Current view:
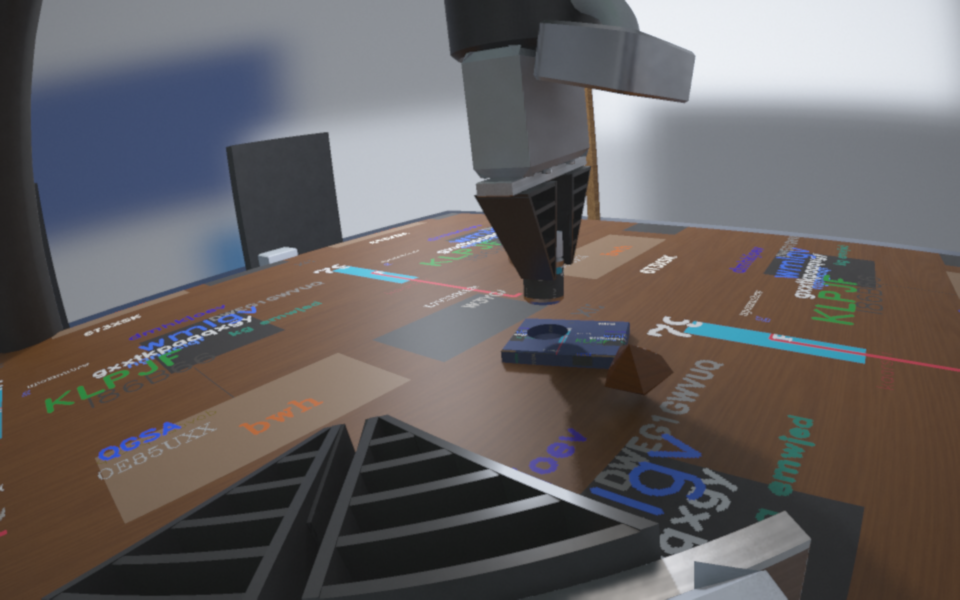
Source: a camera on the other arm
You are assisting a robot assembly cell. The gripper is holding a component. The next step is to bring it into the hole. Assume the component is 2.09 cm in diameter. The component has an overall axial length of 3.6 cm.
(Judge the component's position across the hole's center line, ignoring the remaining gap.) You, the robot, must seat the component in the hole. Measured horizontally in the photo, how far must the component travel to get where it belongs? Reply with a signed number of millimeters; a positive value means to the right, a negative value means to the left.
+1.0 mm
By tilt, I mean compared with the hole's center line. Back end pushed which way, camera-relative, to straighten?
Toward the camera.
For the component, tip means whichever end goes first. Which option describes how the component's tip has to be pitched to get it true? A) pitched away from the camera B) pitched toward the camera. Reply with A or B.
A
